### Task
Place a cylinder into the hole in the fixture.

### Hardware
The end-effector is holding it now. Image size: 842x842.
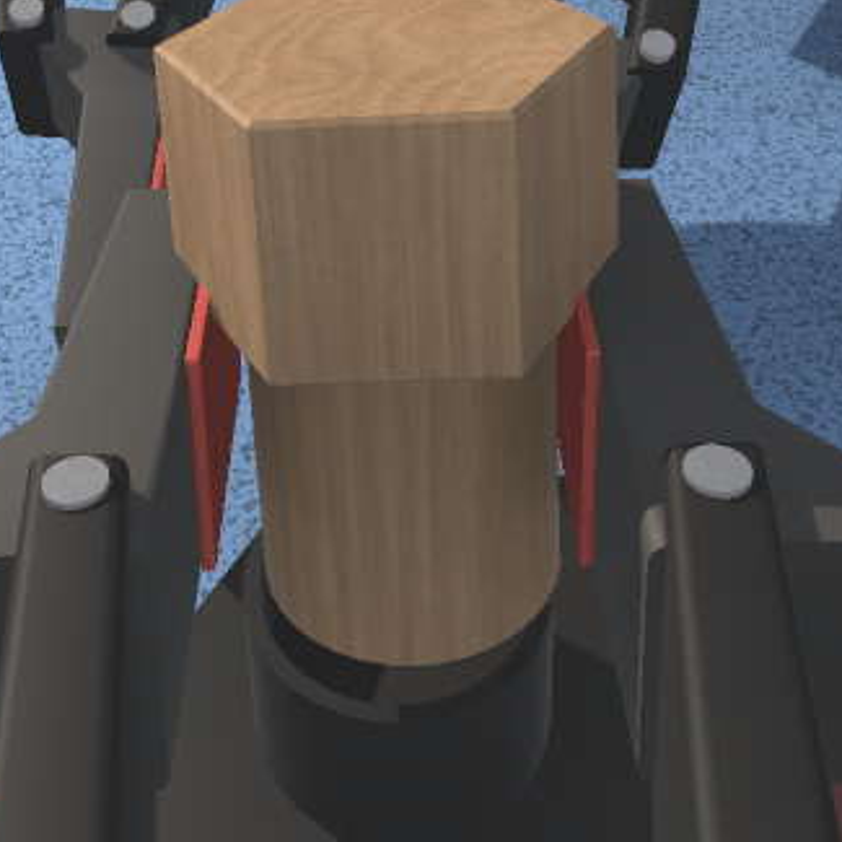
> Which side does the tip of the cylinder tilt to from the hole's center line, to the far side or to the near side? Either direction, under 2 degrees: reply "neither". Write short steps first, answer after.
If it were straight, the cylinder would be seen about 40° from end-on
It's seen about 49° from end-on
Its tail end leans 49 - 40 = 9° to the far side, so its tip points to the near side
Answer: Near side
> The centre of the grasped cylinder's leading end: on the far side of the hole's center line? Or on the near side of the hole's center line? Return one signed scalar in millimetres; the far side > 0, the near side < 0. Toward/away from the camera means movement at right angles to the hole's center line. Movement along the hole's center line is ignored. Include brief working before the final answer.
Tip at (413, 567), hole at (397, 576)
Gap along the axis ≈ 11.9 mm
Pushed straight in, it lands at (416, 653)
Its miss has a component of 77.1 px to the near side
Scale that way ≈ 8.62 px/mm
Offset = 77.1 / 8.62 = 8.9 mm
Answer: -8.9
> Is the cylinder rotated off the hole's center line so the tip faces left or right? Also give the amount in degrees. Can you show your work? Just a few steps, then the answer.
Tip at (413, 567)
50 mm back along its center line: (385, 80)
If it were straight, that would be at (398, 127)
The difference has a component of 11.2 px left
At about 12.07 px/mm, that's 11.2 / 12.07 = 0.9 mm
Its tail end leans asin(0.9 / 50) = 1° that way, so its tip points right
Answer: 1 degree right
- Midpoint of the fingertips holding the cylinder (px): (390, 279)
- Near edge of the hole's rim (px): (401, 704)
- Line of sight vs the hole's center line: 40 degrees
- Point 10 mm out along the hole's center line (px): (394, 507)
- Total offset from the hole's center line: 9.1 mm
